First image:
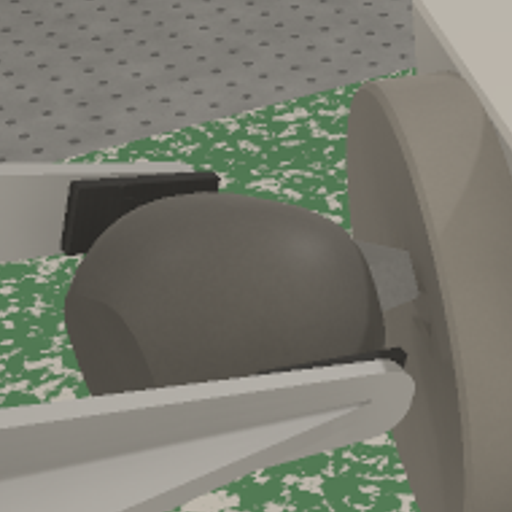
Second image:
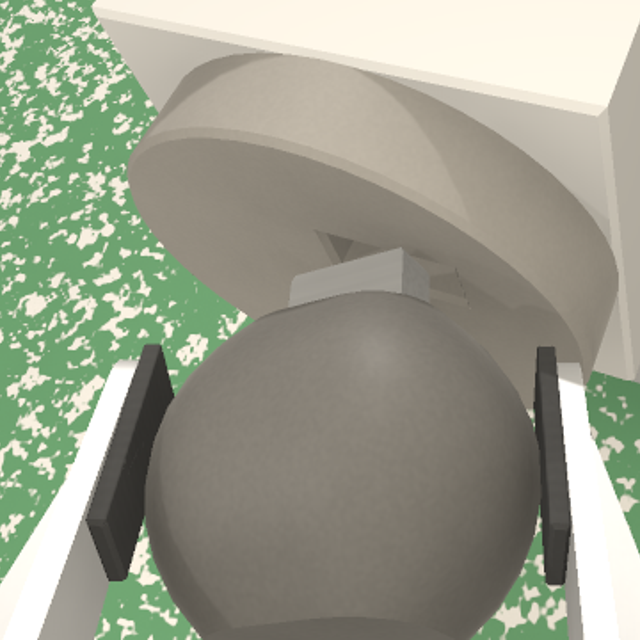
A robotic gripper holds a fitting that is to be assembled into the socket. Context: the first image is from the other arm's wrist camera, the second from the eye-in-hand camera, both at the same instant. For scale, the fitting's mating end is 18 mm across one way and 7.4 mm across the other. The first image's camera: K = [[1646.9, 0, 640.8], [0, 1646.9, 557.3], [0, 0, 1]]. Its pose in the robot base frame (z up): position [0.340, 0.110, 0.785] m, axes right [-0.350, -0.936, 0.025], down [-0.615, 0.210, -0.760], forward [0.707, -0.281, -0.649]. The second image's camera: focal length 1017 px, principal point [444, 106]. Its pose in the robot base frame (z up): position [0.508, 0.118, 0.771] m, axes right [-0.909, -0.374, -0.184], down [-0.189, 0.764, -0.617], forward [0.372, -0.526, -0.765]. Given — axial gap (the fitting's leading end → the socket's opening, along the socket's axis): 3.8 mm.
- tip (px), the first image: [384, 266]
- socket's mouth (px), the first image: [412, 292]
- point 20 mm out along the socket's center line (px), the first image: [287, 313]
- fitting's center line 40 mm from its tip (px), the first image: [157, 355]
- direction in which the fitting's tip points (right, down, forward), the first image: [0.74, -0.42, 0.53]
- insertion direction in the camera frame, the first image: [0.94, -0.21, 0.28]
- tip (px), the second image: [360, 273]
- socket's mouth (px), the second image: [392, 269]
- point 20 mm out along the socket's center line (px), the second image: [332, 395]
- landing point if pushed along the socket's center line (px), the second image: [371, 250]
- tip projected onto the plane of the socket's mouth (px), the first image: [407, 262]
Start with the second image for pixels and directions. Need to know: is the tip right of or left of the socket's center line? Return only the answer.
left
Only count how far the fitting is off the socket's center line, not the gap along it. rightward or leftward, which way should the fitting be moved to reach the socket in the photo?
rightward
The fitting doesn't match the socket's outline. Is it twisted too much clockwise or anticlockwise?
anticlockwise
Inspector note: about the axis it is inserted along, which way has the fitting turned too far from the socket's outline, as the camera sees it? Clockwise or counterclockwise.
counterclockwise
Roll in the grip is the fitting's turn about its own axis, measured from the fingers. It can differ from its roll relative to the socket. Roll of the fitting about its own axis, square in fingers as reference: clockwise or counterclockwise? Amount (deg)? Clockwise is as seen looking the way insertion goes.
counterclockwise, 26.9°
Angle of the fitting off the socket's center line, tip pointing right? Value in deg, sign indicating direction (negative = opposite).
-19.3
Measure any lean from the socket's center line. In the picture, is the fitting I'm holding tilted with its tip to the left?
Yes
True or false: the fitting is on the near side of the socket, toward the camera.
True
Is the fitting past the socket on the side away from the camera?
No
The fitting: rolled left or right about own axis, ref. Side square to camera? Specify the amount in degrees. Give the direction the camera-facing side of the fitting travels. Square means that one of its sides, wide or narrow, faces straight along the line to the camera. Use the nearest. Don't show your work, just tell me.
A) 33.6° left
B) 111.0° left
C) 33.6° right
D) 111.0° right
A
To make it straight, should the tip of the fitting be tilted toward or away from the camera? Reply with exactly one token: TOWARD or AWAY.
TOWARD
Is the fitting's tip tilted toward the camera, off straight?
No.
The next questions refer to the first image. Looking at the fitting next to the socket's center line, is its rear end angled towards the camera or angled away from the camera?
towards
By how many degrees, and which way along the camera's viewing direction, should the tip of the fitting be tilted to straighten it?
18.9° toward the camera
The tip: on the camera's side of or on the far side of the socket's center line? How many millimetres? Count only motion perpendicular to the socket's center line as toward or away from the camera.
camera's side, 0.2 mm
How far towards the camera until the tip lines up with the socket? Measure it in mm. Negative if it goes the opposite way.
-0.2
